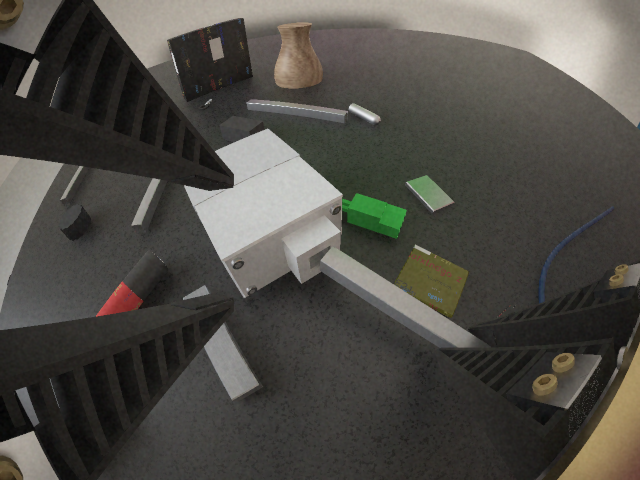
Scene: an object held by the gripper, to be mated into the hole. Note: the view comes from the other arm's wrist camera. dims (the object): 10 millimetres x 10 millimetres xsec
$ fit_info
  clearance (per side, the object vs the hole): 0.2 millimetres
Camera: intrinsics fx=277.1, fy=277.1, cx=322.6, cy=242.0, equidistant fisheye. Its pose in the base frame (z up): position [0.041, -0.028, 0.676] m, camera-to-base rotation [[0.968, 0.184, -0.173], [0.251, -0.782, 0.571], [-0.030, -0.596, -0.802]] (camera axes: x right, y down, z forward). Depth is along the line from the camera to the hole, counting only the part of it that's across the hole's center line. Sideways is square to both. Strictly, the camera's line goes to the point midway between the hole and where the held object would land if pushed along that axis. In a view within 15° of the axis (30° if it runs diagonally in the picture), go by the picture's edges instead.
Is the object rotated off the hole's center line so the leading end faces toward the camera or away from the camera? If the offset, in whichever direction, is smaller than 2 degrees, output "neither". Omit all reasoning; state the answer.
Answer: Toward

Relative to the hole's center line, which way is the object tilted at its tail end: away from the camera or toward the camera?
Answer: Away

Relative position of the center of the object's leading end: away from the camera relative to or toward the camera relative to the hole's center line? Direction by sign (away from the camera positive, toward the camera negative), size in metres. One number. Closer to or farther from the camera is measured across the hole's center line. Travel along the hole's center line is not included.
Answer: -0.0010

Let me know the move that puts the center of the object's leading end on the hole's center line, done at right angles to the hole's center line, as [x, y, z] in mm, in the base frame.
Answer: [-1.2, -1.4, -1.8]

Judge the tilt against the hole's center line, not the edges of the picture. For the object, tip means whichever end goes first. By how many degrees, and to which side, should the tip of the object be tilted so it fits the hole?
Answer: 16° to the right

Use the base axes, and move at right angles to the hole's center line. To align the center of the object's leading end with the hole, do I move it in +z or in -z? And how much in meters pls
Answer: 0.0018 m -z

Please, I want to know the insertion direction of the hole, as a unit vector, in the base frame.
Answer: [-0.76, 0.65, 0.00]

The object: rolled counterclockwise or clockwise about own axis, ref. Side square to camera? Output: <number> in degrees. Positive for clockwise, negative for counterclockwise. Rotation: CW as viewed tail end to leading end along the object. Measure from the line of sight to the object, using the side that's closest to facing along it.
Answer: 27
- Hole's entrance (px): (320, 259)
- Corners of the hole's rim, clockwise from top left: (310, 258), (328, 247), (329, 259), (311, 270)
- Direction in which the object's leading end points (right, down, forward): [-0.81, -0.52, 0.27]
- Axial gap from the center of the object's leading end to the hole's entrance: 0.0023 m
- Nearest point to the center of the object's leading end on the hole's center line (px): (322, 262)
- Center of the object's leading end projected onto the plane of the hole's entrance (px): (323, 255)
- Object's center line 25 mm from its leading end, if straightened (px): (360, 297)
